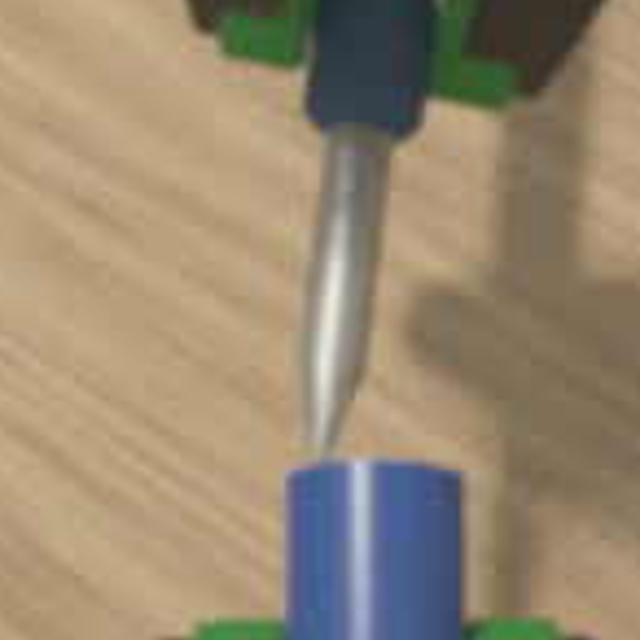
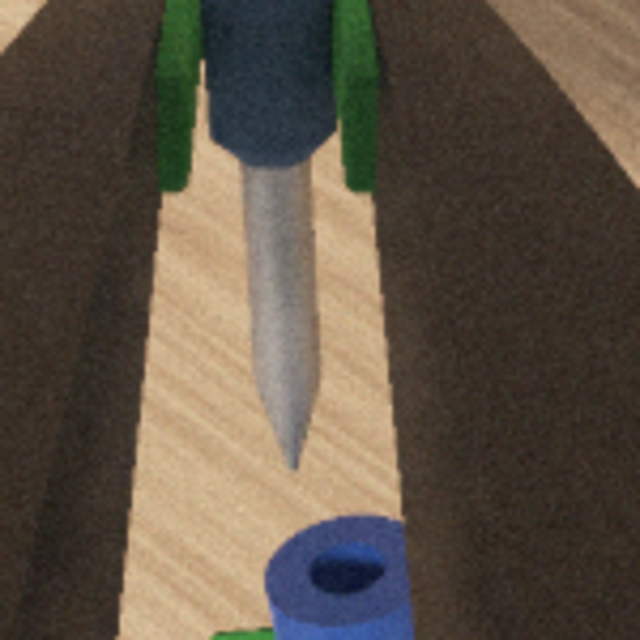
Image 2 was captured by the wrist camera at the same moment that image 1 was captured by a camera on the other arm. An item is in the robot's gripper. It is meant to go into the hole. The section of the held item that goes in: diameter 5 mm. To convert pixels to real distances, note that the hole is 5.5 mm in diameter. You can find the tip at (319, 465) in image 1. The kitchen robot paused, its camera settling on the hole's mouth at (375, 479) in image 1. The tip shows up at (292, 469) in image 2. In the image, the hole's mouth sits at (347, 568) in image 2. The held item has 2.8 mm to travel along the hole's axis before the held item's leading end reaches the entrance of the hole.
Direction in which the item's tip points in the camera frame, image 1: [-0.11, 0.97, -0.22]
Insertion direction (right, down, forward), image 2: [0.18, 0.93, 0.32]
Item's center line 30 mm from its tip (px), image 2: (271, 89)
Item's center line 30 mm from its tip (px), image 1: (367, 79)
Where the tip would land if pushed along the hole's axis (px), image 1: (319, 503)
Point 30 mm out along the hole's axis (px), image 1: (372, 52)

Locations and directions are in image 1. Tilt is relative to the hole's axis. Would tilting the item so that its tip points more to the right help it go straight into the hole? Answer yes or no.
yes

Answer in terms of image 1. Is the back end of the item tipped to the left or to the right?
right
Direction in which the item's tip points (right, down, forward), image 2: [0.06, 0.96, 0.27]
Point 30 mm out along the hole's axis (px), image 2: (271, 190)

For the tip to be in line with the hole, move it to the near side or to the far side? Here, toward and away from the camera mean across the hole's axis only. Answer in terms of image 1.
Near side

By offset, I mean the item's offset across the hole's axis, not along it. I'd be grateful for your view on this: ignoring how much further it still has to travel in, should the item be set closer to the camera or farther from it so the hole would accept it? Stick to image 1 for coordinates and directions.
closer

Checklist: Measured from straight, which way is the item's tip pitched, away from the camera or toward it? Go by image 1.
The tip is pitched 4° toward the camera.

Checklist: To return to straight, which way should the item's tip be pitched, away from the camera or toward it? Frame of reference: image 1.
The tip should be pitched 4° away from the camera.
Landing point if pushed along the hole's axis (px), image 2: (299, 500)
